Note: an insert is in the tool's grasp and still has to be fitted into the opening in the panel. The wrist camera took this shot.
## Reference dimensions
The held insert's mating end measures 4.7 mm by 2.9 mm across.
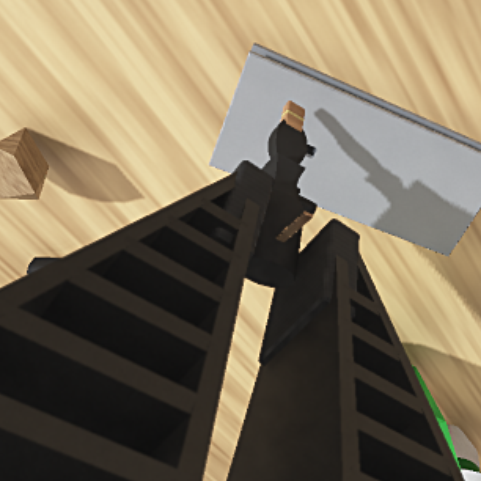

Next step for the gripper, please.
Tilt the insert's back end 4° to the left and 14° toward the viewer, pivoting on its tip. Roll it 15° anticlockwise, as seen from its back end. Move the insert 5.2 mm to the right and 14.4 mm away from the viewer. Then push it straight in.
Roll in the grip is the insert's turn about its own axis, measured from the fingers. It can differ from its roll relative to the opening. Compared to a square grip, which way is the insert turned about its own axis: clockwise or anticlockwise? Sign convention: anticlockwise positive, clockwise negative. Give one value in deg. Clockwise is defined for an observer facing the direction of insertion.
-1
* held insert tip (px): (294, 108)
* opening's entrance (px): (305, 149)
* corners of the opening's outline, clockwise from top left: (298, 140), (317, 148), (312, 159), (293, 151)
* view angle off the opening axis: 30°
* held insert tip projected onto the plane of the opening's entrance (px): (298, 95)
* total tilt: 15°
